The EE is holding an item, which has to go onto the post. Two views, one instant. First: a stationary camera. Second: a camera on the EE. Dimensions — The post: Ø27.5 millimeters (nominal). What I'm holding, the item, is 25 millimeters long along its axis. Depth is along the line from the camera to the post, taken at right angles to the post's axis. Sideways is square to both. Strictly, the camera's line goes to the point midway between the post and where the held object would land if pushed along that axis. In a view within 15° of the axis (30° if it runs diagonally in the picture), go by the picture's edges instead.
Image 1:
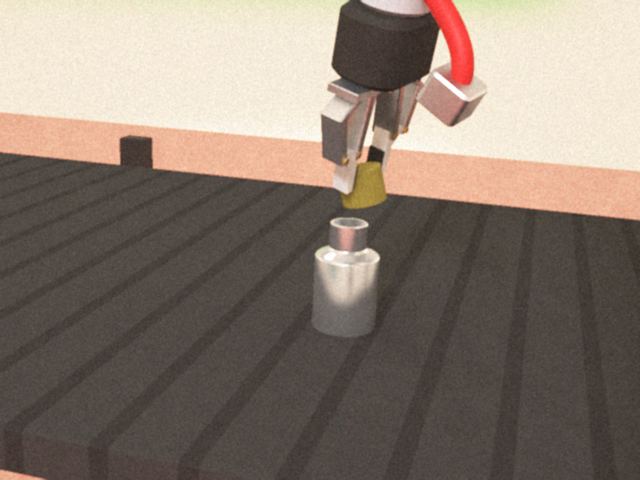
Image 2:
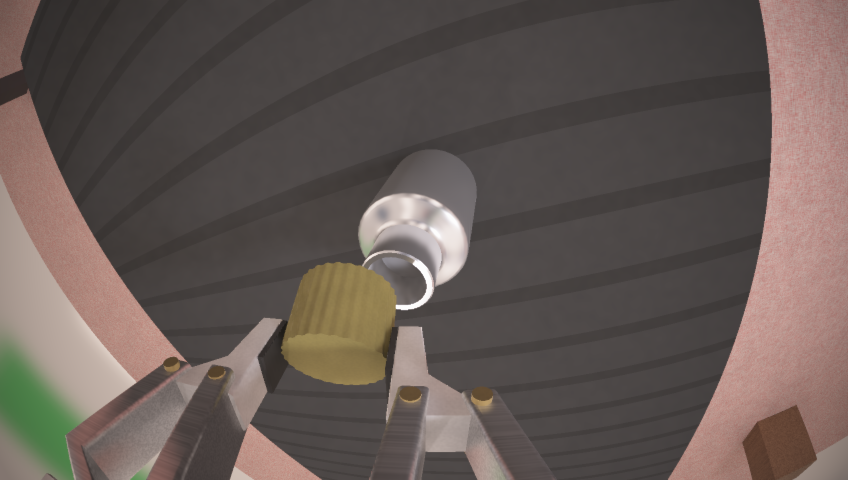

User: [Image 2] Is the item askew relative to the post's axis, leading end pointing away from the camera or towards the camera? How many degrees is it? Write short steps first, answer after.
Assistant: Leading end at [347, 295]
20 mm back along its center line: [337, 348]
If it were straight, that would be at [324, 340]
The difference has a component of 3.5 px away from the camera
At about 1.85 px/mm, that's 3.5 / 1.85 = 1.9 mm
Its tail end leans asin(1.9 / 20) = 5° that way, so its leading end points towards the camera
Final answer: 5 deg towards
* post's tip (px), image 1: [349, 222]
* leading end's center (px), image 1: [364, 200]
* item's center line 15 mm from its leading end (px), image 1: [361, 181]
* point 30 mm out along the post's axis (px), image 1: [351, 182]
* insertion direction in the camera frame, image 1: [-0.04, 0.96, 0.29]
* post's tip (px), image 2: [396, 282]
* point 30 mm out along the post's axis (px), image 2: [371, 345]
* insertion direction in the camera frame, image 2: [0.19, -0.54, 0.82]
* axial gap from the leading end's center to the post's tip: 14.8 mm
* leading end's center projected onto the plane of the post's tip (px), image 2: [362, 268]
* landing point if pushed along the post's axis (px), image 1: [363, 220]
